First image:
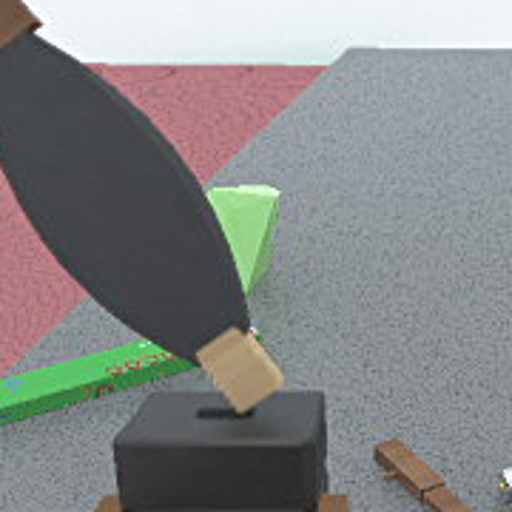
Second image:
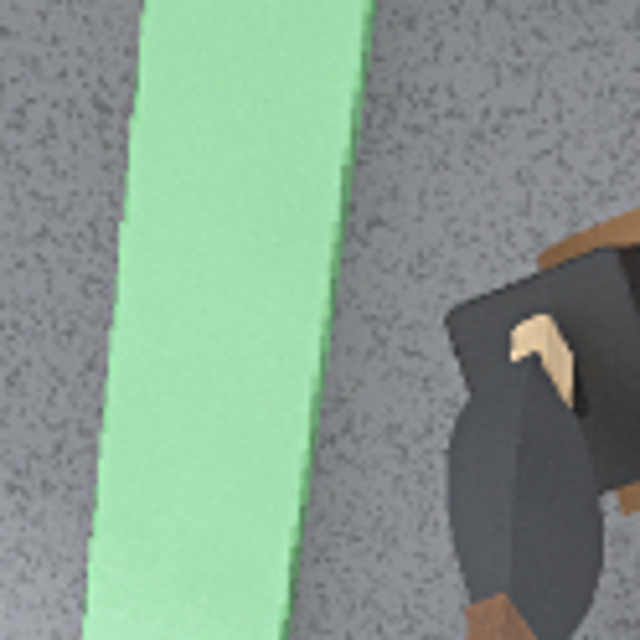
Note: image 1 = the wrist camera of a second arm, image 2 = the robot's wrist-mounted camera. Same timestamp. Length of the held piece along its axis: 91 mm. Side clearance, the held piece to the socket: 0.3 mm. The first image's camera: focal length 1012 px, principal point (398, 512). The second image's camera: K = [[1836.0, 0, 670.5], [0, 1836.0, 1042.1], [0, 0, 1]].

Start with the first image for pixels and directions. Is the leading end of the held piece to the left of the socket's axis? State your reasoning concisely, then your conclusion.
Tip at (261, 395), socket at (225, 413)
Gap along the axis ≈ 1.9 mm
Pushed straight in, it lands at (262, 414)
Its miss has a component of 36.7 px to the right
Scale that way ≈ 10.39 px/mm
Offset = 36.7 / 10.39 = 3.5 mm
Final answer: No
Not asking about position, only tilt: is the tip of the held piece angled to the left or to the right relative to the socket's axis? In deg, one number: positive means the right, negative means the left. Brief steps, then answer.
Tip at (261, 395)
30 mm back along its center line: (52, 118)
If it were straight, that would be at (243, 54)
The difference has a component of 198.0 px to the left
At about 11.96 px/mm, that's 198.0 / 11.96 = 16.6 mm
Its tail end leans asin(16.6 / 30) = 34° that way, so its tip points to the right
Final answer: 34
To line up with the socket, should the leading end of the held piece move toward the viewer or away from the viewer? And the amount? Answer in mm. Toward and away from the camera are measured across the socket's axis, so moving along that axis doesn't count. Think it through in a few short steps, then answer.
The first image: tip at (261, 395), socket at (225, 413)
The second image: tip at (544, 343), socket at (561, 388)
Let g be the gap along the axis, d the offset away from the first image's camera, and s the offset to the right in the first image
s ≈ 3.5 mm
In the first image it looks 1.5 mm out along the axis: 0.96 g + 0.29 d - 0.01 s = 1.5
In the second image it looks 0.7 mm out along the axis: 0.32 g + 0.9 d + 0.3 s = 0.7
Solving: g = 1.9 mm, d = -1.1 mm
Final answer: 1.1 mm away
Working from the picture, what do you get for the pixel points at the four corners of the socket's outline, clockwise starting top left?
(199, 407), (257, 407), (252, 418), (192, 418)
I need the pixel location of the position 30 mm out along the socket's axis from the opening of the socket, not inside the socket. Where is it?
(202, 78)
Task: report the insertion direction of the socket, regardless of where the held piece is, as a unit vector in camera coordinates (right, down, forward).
[0.00, 0.92, 0.39]
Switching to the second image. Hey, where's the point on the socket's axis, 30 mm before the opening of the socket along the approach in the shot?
(426, 413)
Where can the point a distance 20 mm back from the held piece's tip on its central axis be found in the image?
(528, 496)
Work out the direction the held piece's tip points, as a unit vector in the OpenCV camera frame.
[0.02, -0.81, 0.59]
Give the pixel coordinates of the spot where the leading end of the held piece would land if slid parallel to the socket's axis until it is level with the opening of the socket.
(552, 342)
